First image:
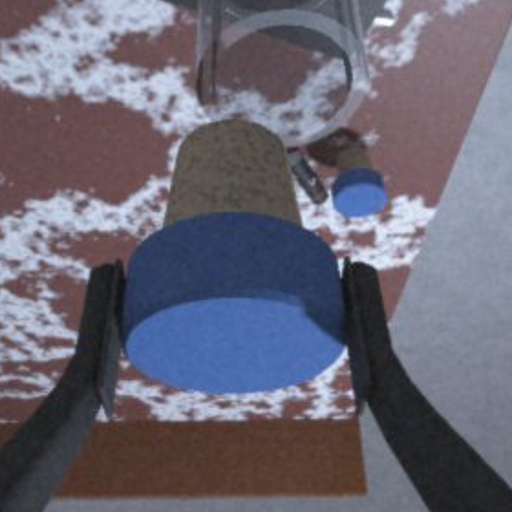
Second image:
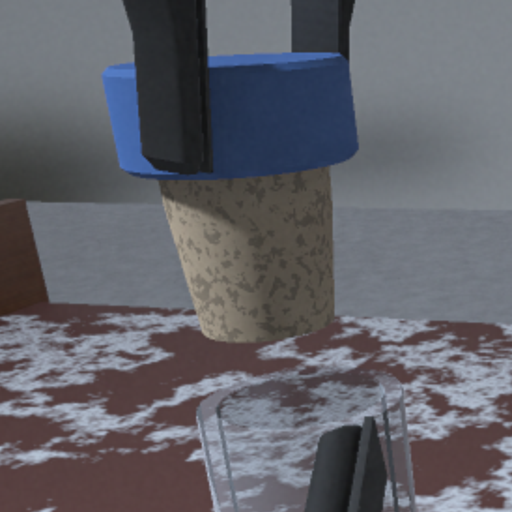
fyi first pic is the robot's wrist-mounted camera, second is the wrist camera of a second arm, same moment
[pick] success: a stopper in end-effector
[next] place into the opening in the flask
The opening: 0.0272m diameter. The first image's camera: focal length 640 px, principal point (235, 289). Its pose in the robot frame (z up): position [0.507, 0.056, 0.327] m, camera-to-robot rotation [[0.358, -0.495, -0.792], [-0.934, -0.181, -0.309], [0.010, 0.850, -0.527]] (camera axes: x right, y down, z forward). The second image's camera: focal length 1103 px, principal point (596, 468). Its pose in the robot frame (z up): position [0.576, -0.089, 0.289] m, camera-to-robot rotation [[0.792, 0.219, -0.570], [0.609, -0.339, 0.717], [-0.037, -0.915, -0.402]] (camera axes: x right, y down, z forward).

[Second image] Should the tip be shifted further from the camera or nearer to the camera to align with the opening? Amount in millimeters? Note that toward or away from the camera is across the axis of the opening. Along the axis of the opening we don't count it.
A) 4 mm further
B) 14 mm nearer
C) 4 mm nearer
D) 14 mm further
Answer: B
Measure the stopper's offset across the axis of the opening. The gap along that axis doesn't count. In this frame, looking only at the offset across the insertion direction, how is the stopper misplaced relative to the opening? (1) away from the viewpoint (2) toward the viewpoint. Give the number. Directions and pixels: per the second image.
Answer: 1
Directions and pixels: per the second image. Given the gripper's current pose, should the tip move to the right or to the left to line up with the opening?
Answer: Right
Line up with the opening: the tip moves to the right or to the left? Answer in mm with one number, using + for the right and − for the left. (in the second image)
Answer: 3
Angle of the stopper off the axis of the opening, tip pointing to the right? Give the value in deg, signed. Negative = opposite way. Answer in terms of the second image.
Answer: 0
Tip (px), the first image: (232, 160)
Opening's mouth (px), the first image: (281, 86)
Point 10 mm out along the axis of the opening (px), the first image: (284, 123)
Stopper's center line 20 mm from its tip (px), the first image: (232, 242)
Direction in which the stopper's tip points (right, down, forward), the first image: [-0.01, -0.85, 0.53]
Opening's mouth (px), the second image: (301, 398)
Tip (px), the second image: (269, 323)
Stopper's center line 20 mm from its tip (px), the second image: (250, 205)
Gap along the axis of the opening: 10 mm
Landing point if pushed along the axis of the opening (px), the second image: (277, 376)
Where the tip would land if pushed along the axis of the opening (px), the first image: (231, 126)
